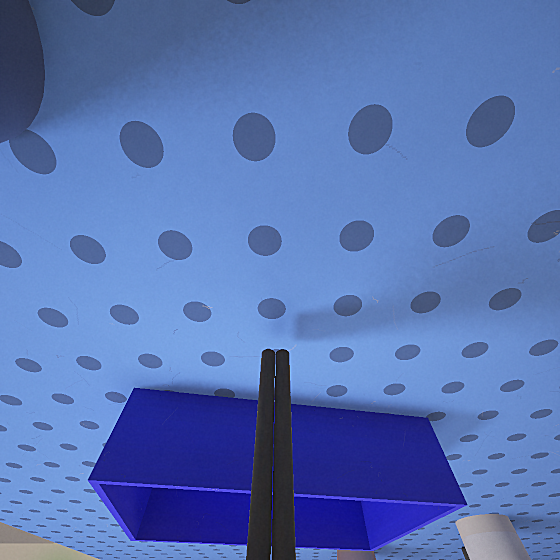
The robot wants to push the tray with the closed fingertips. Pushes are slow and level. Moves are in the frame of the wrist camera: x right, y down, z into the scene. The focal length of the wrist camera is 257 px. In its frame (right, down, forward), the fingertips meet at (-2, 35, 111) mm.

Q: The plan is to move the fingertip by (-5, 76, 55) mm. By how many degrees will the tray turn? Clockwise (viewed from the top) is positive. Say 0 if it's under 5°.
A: 0

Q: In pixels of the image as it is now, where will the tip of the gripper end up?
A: (269, 451)

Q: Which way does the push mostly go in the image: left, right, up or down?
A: down

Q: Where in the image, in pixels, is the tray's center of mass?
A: (272, 469)

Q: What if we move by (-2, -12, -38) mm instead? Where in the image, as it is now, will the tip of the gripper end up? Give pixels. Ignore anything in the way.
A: (265, 360)

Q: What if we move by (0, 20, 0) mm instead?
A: (275, 408)

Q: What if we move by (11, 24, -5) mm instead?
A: (301, 423)

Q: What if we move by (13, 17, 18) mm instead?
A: (300, 382)
